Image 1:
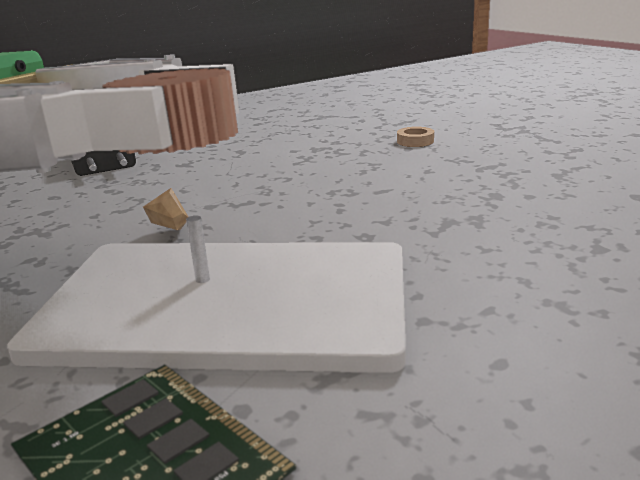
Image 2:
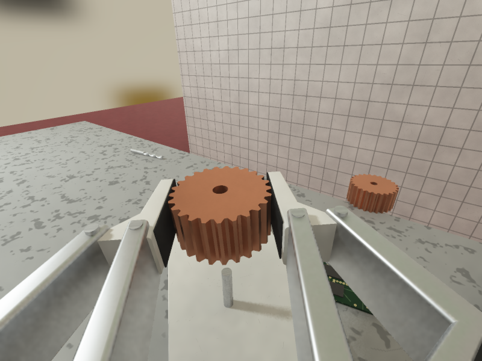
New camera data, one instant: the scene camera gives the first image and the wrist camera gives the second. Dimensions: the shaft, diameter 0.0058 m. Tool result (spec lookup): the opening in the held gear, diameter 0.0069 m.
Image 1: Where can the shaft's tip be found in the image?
(193, 218)
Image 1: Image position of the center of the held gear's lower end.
(177, 138)
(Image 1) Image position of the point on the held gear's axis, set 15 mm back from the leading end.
(170, 97)
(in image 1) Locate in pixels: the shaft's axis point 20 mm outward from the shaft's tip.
(186, 169)
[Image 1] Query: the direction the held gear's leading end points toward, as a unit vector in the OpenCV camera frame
[0.08, 0.92, 0.37]
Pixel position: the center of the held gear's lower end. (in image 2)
(224, 227)
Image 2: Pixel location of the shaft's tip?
(226, 271)
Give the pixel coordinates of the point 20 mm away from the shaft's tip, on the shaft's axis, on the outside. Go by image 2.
(224, 244)
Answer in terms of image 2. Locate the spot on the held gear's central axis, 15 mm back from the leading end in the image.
(221, 202)
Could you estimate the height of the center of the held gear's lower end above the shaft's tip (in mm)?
32.2
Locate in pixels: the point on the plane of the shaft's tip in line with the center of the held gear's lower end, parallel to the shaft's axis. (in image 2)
(227, 273)
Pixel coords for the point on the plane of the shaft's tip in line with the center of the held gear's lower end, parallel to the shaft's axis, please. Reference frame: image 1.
(189, 218)
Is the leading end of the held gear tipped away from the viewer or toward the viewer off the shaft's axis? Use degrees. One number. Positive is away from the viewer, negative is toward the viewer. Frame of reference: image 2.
+3
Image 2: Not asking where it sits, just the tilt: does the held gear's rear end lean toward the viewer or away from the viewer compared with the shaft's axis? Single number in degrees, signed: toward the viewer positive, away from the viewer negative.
+3
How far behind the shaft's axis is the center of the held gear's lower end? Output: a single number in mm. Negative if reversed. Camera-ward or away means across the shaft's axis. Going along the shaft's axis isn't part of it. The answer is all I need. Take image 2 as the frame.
-1.5
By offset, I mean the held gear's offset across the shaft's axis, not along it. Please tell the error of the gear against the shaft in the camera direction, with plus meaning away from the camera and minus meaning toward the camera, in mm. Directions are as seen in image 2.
-1.5 mm
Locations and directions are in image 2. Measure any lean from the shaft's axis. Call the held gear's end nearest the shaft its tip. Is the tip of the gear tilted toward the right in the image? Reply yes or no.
yes
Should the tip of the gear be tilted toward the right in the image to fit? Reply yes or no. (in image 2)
no
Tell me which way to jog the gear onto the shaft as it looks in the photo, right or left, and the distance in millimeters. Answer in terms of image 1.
Right, 1.5 millimeters
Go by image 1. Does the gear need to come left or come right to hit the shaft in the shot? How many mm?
Right, 1.5 mm
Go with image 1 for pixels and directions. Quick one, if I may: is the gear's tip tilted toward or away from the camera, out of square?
Toward
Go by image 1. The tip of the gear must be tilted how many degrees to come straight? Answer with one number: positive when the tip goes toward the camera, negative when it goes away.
-3°
